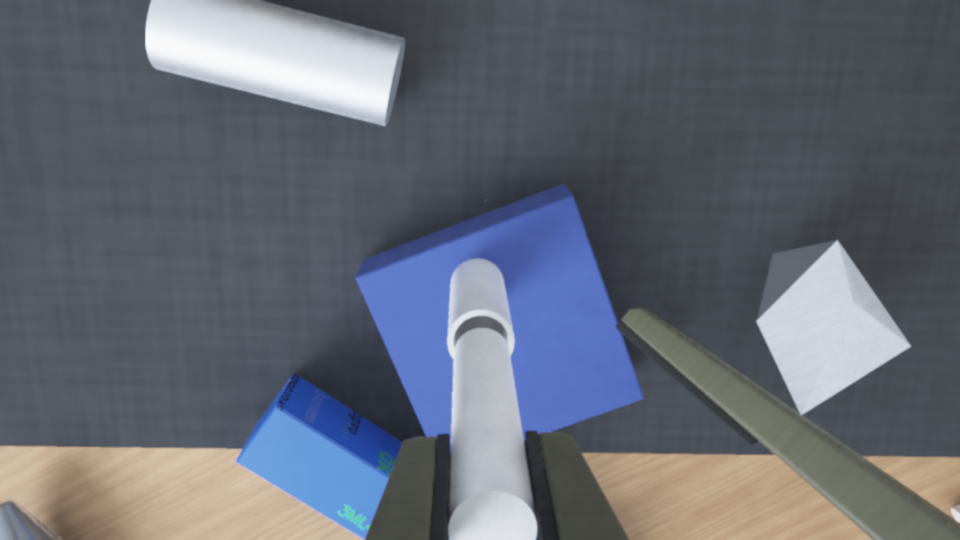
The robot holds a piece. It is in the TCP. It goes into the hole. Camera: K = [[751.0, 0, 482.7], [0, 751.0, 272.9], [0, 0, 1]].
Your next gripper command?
It's lined up and straight, so push it straight in.
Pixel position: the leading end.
(481, 353)
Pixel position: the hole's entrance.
(480, 341)
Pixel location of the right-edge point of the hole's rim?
(508, 339)
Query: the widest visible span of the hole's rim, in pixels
55 px
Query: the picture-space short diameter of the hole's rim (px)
52 px
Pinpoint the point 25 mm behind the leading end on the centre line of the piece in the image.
(484, 404)
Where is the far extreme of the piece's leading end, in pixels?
(483, 379)
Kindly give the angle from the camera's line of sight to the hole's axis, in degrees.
21°
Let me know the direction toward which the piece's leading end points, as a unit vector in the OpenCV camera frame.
[-0.03, -0.27, 0.96]
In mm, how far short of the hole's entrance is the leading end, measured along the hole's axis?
7.5 mm
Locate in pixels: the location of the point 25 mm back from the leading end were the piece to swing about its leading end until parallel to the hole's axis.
(484, 403)
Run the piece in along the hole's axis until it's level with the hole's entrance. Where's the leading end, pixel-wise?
(480, 341)
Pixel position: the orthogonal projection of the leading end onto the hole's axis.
(481, 353)
